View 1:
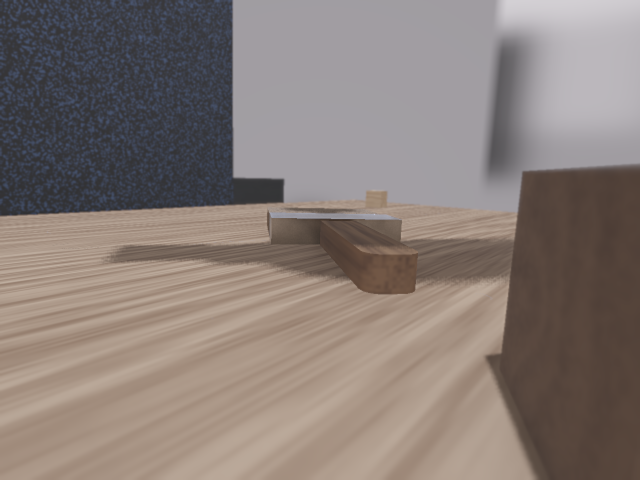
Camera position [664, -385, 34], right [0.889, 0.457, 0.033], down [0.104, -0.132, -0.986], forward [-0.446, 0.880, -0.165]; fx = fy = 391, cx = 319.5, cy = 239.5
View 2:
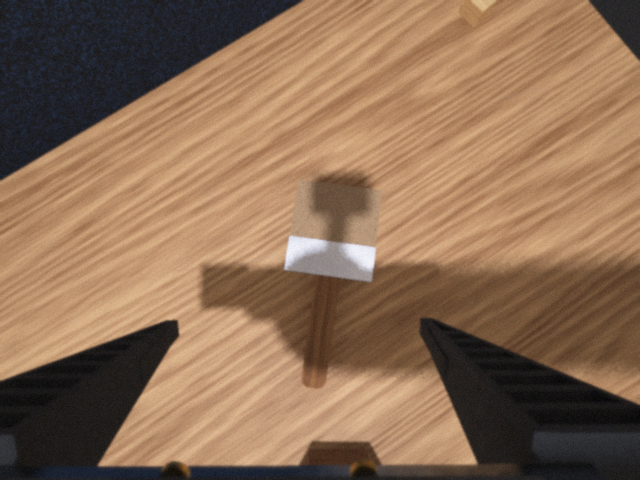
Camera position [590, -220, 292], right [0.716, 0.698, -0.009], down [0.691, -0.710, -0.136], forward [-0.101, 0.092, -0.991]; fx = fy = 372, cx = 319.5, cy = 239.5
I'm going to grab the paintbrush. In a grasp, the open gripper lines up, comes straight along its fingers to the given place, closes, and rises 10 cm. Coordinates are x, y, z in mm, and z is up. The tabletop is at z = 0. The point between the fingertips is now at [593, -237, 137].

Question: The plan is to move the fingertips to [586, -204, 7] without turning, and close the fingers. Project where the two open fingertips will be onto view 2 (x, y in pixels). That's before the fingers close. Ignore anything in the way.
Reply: [270, 272] and [398, 271]

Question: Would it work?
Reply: Yes

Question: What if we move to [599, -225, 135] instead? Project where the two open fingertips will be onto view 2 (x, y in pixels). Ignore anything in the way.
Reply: [212, 316] and [448, 314]

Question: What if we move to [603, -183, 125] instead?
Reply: [292, 253] and [510, 251]
